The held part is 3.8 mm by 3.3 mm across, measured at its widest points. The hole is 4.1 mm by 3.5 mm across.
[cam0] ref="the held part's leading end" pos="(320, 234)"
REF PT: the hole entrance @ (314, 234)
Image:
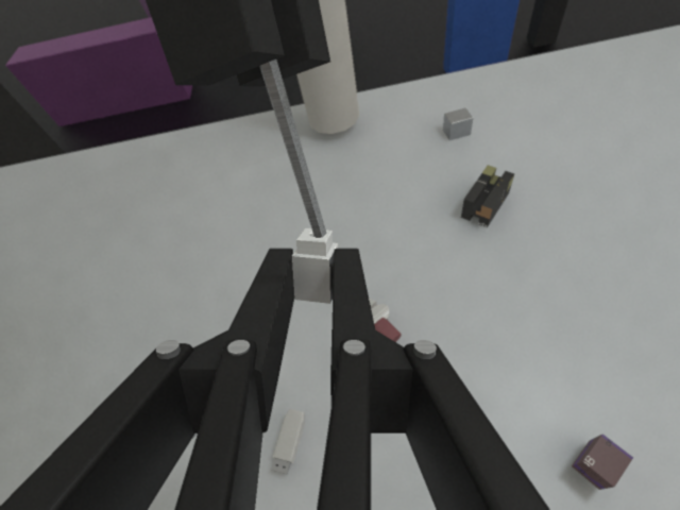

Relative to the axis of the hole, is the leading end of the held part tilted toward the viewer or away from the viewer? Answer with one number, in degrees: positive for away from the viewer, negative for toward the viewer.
13
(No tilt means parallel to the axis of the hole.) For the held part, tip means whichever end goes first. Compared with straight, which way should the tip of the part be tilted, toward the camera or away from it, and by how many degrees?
Toward the camera, 13°
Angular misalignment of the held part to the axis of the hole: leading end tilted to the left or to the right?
Right
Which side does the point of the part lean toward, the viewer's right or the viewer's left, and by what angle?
The viewer's right, 12°
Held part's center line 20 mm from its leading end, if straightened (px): (317, 160)
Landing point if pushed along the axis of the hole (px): (321, 273)
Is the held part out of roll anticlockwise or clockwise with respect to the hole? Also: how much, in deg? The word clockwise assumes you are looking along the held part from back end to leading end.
Unclear from this view: probably between 12 degrees clockwise and 24 degrees anticlockwise. A closer look or another angle would help.
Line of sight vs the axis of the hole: 66 degrees
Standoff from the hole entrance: 12.0 mm
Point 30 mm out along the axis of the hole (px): (311, 146)
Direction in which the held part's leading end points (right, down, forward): [0.20, 0.74, 0.65]
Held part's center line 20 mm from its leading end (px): (300, 169)
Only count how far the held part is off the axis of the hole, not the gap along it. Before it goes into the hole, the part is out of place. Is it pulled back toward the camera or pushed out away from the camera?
Pulled back
